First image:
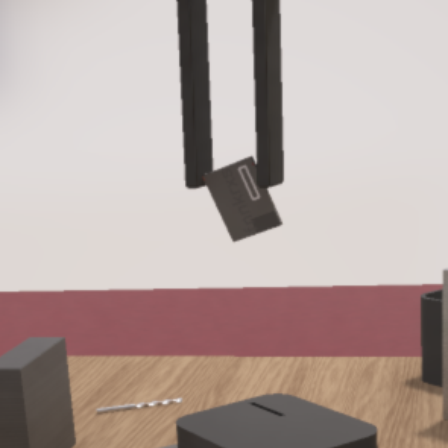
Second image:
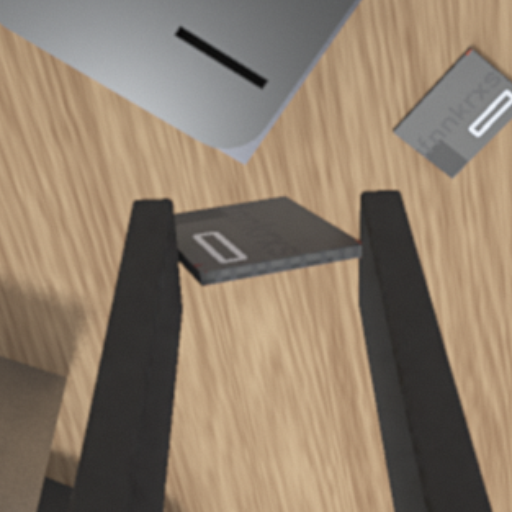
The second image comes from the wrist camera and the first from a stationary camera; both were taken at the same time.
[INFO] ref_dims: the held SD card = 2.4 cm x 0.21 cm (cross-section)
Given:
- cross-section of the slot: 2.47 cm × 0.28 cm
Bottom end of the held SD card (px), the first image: (257, 233)
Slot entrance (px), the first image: (266, 409)
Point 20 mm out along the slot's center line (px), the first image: (264, 366)
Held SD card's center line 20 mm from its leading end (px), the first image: (238, 191)
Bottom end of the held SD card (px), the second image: (218, 212)
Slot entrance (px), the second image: (221, 58)
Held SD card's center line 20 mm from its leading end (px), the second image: (256, 242)
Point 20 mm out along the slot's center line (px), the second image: (221, 87)
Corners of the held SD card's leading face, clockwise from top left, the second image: (147, 217), (284, 195), (285, 207), (148, 229)
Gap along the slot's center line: 7.97 cm
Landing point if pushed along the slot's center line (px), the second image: (221, 58)
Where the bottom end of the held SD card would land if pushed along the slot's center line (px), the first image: (266, 409)
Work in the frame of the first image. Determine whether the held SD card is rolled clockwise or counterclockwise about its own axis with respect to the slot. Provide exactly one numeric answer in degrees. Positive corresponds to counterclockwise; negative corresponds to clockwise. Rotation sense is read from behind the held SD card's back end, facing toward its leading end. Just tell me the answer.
35
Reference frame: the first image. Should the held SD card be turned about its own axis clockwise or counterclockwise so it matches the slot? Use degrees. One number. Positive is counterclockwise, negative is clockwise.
-35
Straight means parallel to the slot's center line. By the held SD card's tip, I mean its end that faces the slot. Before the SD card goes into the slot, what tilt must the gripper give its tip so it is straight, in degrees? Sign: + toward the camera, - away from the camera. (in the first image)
+6°
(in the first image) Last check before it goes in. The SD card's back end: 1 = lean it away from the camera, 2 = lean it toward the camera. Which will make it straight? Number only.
1
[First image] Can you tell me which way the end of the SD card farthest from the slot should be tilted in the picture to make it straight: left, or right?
Right
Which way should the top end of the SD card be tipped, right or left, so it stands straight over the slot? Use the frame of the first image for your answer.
It should be tipped right.
